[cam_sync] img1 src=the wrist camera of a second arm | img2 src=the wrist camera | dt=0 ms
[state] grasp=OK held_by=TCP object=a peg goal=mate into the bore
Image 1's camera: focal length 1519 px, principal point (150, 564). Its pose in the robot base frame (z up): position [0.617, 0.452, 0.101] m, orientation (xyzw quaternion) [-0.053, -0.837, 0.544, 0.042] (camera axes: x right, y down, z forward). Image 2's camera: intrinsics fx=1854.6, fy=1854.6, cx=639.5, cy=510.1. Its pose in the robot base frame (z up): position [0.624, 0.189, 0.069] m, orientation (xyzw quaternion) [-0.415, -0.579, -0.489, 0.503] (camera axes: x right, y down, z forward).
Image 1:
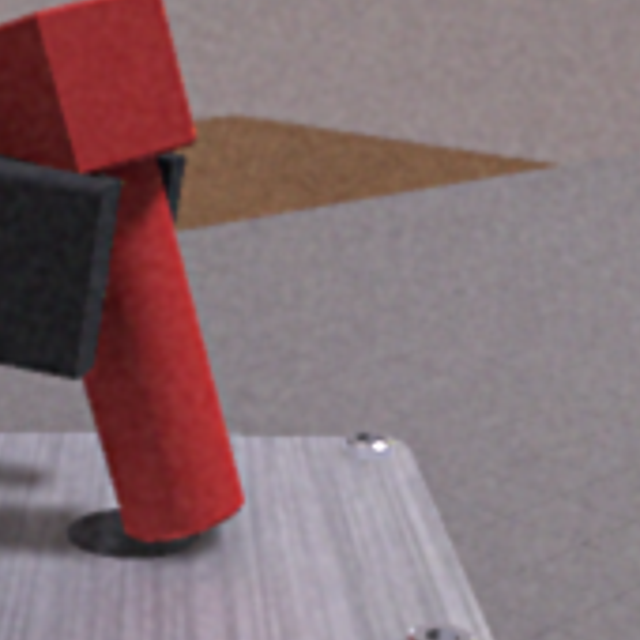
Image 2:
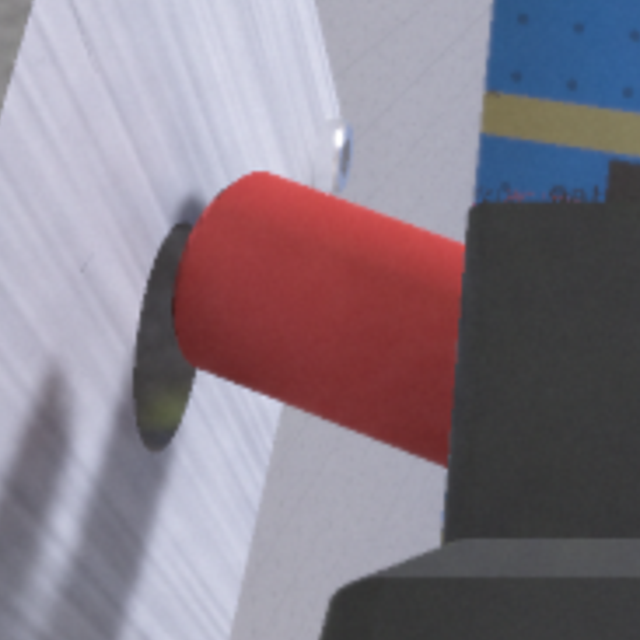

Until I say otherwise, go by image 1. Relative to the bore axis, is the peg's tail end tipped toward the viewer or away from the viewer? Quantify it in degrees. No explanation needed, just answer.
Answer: Away, 8 degrees

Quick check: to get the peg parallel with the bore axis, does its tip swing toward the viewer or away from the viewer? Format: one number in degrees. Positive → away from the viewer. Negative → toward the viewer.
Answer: 8

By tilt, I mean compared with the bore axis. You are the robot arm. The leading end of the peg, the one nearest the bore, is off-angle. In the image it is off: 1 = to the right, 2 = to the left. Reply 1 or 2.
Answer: 1

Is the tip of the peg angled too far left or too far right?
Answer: Too far right

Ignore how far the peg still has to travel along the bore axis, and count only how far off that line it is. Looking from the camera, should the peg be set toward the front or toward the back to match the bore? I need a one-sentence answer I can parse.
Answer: It should be set toward the back.

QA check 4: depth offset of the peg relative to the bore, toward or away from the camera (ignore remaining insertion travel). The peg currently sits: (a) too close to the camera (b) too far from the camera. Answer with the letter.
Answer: a

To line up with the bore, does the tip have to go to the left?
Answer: Yes

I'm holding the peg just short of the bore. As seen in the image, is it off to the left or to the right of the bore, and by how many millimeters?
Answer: To the right, 6 mm
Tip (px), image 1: (186, 521)
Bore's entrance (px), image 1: (132, 532)
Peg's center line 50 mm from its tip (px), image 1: (57, 49)
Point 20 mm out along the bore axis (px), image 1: (134, 355)
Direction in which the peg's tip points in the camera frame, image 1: [0.26, 0.93, 0.27]
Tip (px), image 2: (226, 267)
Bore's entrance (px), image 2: (171, 338)
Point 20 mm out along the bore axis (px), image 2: (488, 385)
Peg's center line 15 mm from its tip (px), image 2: (432, 347)
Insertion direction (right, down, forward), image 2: [-0.99, -0.15, 0.02]
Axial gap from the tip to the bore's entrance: 2 mm
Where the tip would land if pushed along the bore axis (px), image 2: (196, 263)
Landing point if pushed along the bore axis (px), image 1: (186, 538)
